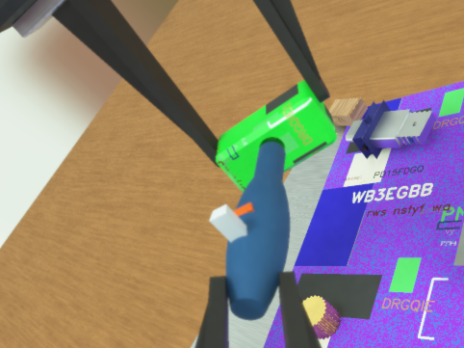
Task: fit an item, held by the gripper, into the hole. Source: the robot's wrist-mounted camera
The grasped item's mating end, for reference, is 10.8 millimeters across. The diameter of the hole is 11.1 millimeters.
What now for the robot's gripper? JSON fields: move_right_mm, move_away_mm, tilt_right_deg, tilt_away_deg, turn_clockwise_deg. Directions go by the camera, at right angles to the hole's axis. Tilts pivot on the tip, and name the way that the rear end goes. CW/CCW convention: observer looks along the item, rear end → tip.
{"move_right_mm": 0.0, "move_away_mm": 4.6, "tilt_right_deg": 6, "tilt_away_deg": -5, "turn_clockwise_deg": 0}
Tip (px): (272, 152)
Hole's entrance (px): (272, 149)
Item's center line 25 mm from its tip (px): (266, 192)
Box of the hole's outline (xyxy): [259, 136, 285, 160]
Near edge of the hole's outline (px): (271, 136)
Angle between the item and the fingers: 12°
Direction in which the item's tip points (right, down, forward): [0.09, -0.72, 0.69]
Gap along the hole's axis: 11.0 mm
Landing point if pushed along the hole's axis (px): (271, 139)
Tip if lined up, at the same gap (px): (272, 162)
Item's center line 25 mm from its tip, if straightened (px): (273, 187)
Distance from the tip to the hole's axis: 4.6 mm
